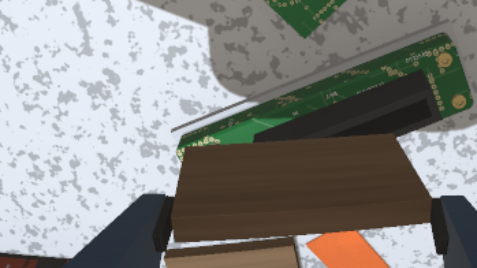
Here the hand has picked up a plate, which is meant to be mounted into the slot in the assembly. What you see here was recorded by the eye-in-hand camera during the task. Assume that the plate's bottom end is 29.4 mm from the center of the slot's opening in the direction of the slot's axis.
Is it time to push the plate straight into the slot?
No. Tilt the plate's back end 5 degrees left and 6 degrees farther from the camera, pivoting on its leading end. Turn it 22 degrees counterclockwise, as seen from its back end. Shift the plate 17.6 mm right and 14.6 mm farther from the camera. Then guide it straight in.
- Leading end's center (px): (290,150)
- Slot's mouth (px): (346,139)
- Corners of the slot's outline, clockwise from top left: (262,161), (425,99), (432,116), (270,177)
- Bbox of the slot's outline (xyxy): [262, 99, 432, 177]
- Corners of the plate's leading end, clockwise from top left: (185,146), (393,132), (392,154), (187,167)
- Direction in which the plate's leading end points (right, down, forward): [-0.14, -0.32, 0.94]
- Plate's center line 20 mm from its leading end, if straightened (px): (289,190)
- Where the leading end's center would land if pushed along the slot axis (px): (291,105)
